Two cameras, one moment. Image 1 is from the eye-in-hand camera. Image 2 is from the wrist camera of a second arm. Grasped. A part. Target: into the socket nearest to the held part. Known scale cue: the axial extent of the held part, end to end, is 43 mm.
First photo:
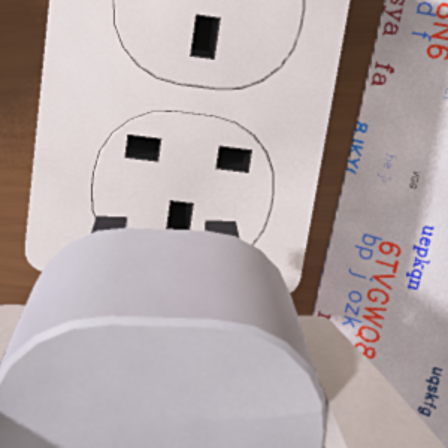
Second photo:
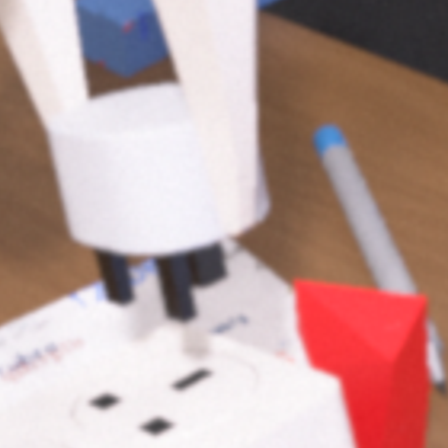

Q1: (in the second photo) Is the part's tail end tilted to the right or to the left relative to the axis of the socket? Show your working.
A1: Tip at (184, 295)
30 mm back along its center line: (158, 166)
If it were straight, that would be at (149, 170)
The difference has a component of 9.1 px to the right
At about 4.68 px/mm, that's 9.1 / 4.68 = 1.9 mm
Its tail end leans asin(1.9 / 30) = 4° that way, so its tip points to the left
Final answer: right
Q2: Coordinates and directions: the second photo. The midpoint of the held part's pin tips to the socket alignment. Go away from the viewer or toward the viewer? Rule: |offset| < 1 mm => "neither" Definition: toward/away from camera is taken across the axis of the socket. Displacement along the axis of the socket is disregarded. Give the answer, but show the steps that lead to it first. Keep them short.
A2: The second photo: tip at (184, 295), socket at (164, 394)
The first photo: tip at (163, 268), socket at (183, 191)
Let g be the gap along the axis, d the offset away from the second photo's camera, and s the offset to the right in the second photo
s ≈ 10.2 mm
In the second photo it looks 19.6 mm out along the axis: 0.9 g + 0.43 d - 0.01 s = 19.6
In the first photo it looks -5.2 mm across the axis (right is positive): 0.77 d - 0.64 s = -5.2
Solving: g = 21.1 mm, d = 1.7 mm
Final answer: toward
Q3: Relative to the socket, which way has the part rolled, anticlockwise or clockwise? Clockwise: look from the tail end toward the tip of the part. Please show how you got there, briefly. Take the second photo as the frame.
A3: Across its tip, its midline runs from (144, 314) to (223, 277)
Matched to the socket, that would run from (141, 313) to (226, 277)
So it's rolled about 5° anticlockwise
Final answer: anticlockwise
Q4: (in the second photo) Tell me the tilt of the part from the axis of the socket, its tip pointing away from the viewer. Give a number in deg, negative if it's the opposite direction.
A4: -2
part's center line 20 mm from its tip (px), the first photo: (161, 329)
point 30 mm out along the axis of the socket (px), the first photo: (187, 244)
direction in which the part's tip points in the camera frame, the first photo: [-0.03, -0.22, 0.97]
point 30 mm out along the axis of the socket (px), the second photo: (129, 274)
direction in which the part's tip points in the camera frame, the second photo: [0.17, 0.94, 0.31]
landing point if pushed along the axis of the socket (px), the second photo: (207, 378)
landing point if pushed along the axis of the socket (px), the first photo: (164, 228)
